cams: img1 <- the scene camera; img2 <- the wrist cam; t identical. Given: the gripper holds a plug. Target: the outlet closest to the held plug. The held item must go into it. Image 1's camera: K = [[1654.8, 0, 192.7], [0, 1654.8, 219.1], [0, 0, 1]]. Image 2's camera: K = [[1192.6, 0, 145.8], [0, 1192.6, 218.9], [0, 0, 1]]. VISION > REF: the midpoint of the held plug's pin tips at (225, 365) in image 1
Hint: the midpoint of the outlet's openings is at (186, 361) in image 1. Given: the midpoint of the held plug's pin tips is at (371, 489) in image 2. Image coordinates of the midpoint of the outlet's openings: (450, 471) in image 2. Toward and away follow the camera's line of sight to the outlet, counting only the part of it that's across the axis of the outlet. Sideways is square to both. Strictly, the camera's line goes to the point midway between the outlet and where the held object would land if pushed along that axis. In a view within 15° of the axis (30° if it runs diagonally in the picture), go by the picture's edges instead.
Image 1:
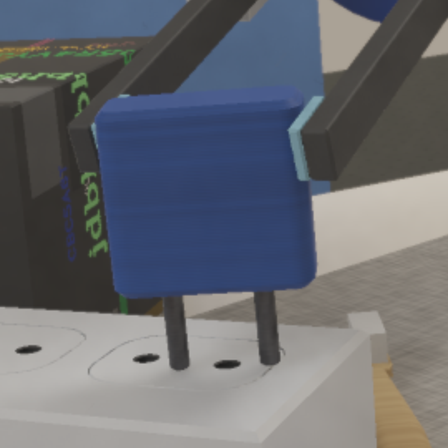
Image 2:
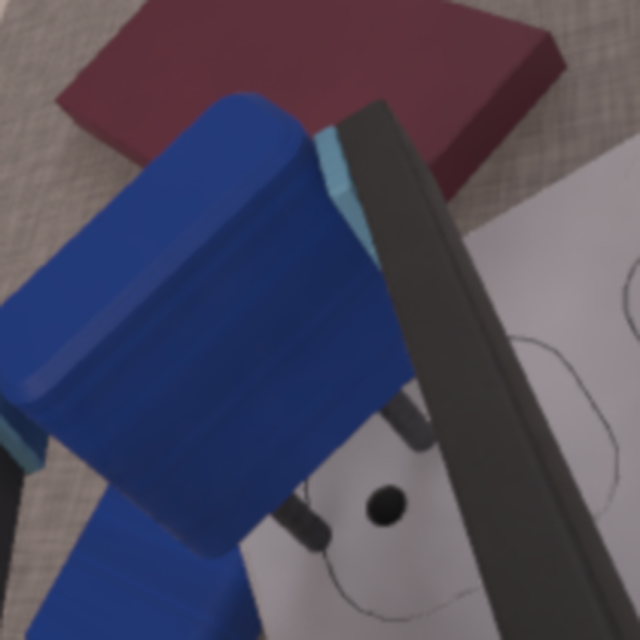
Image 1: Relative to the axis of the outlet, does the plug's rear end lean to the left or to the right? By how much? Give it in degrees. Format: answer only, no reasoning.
0.9 degrees left

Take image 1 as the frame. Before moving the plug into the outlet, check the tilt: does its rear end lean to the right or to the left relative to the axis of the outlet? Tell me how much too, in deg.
0.9 degrees left

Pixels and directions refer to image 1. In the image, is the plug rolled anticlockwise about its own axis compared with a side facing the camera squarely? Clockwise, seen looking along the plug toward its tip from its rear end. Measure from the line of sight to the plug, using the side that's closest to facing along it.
no

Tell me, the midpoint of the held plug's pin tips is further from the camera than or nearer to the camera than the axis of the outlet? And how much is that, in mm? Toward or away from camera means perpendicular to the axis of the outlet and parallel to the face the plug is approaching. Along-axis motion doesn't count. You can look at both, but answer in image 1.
6.9 mm nearer

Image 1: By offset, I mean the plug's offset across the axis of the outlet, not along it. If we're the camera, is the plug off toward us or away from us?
toward us
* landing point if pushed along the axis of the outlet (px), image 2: (374, 492)

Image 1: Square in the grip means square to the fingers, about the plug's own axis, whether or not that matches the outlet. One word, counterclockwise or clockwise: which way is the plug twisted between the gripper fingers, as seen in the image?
counterclockwise

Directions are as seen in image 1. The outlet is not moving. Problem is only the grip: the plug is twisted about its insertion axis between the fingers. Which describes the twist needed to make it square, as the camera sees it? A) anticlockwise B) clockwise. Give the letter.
B

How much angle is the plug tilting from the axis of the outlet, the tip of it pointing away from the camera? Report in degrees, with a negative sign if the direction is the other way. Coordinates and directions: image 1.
2.3

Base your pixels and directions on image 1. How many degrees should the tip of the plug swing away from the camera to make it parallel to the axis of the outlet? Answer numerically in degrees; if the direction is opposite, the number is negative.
-2.3
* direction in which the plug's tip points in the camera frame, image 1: [0.10, 0.95, 0.29]

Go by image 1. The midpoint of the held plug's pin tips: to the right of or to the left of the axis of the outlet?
right

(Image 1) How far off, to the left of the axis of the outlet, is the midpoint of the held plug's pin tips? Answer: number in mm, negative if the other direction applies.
-8.1

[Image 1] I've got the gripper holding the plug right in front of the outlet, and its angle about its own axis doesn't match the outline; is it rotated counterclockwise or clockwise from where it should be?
It's rotated 18.1° counterclockwise from where it should be.

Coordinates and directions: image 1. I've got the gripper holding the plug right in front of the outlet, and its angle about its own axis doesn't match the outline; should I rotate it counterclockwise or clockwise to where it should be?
Rotate it 18.1° clockwise.
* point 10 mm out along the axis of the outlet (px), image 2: (418, 435)
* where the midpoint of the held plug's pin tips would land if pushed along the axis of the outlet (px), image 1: (225, 368)
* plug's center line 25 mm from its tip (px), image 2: (278, 391)
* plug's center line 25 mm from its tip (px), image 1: (213, 251)
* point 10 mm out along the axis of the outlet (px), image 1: (182, 316)

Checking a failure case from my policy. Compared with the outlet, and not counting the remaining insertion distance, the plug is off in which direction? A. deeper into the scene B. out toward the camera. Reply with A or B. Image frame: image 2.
A

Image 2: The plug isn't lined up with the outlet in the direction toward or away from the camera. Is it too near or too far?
Too far

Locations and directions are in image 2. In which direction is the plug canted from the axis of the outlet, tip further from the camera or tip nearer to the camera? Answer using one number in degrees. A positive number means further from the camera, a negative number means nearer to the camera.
-2.4
